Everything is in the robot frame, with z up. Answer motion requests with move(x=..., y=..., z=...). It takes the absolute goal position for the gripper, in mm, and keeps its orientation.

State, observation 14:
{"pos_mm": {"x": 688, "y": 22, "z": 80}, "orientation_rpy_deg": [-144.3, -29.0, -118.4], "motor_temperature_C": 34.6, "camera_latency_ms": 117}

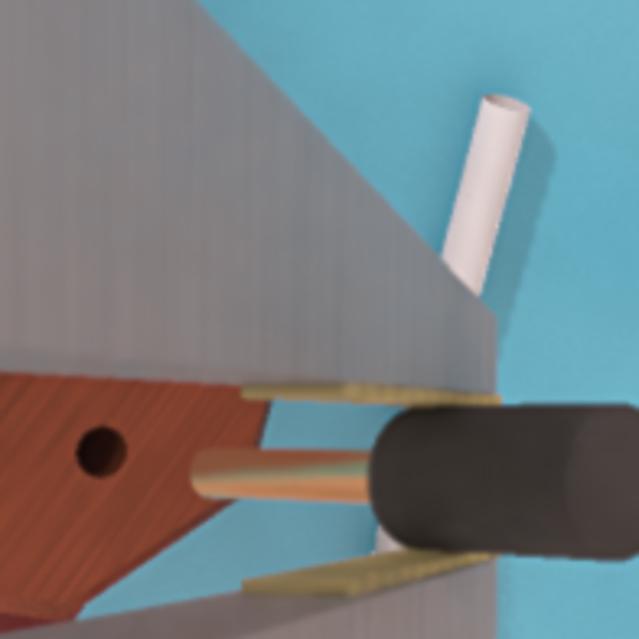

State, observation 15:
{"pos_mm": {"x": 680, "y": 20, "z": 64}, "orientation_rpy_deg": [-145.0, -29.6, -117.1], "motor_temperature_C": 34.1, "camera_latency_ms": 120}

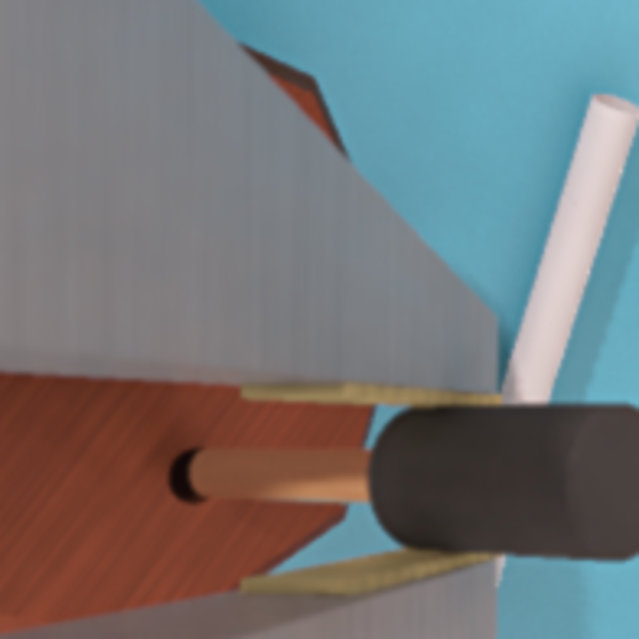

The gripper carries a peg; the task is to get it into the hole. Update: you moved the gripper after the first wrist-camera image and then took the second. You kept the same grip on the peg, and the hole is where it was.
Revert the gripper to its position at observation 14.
move(x=688, y=22, z=80)
